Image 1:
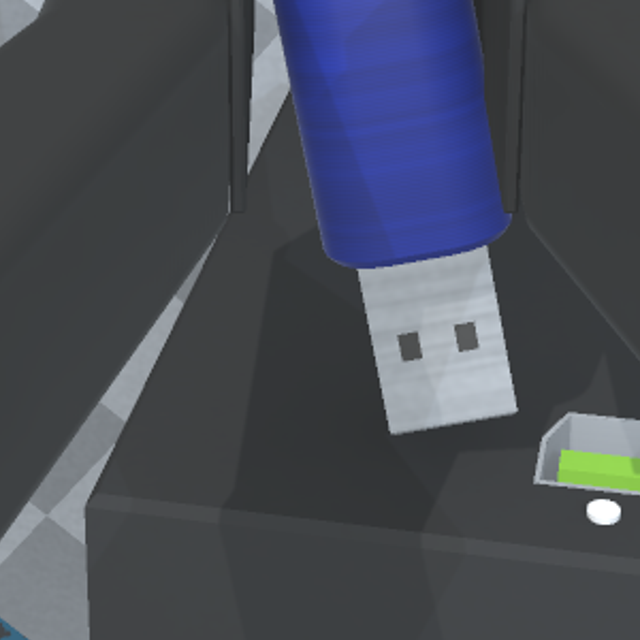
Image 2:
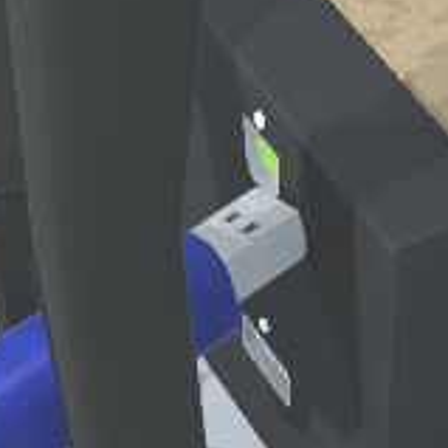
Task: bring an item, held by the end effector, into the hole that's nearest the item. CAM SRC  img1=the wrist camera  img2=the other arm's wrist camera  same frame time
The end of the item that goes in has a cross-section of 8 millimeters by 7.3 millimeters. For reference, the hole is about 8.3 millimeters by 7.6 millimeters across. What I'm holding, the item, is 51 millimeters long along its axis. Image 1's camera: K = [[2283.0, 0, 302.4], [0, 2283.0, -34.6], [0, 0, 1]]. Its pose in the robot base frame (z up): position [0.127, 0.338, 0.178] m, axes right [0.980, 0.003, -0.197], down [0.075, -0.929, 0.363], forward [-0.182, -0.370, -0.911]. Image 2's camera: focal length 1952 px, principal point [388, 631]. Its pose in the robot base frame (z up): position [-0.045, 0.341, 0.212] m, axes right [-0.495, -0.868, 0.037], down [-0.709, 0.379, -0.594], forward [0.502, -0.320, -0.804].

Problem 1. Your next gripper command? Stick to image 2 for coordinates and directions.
Tilt the item's back end 13.2° up in the image and 4.9° away from the camera, pivoting on its tip. Turn it 11.4° clockwise, as seen from its back end. Shift the item 7.4 mm up in the image and 7.1 mm away from the camera. Then push it straight in.
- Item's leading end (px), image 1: [451, 401]
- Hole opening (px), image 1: [611, 453]
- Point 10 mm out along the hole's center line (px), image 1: [620, 315]
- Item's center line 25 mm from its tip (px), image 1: [379, 28]
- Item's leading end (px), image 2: [285, 222]
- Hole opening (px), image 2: [262, 163]
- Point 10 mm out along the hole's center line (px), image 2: [187, 188]
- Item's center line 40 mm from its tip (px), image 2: [14, 407]
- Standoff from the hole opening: 2.3 mm
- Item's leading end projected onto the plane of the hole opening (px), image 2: [301, 216]
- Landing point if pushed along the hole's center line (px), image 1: [450, 432]

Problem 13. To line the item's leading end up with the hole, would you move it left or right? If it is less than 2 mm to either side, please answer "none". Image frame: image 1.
Right

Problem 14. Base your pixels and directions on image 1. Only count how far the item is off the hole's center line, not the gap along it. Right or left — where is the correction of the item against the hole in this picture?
Right
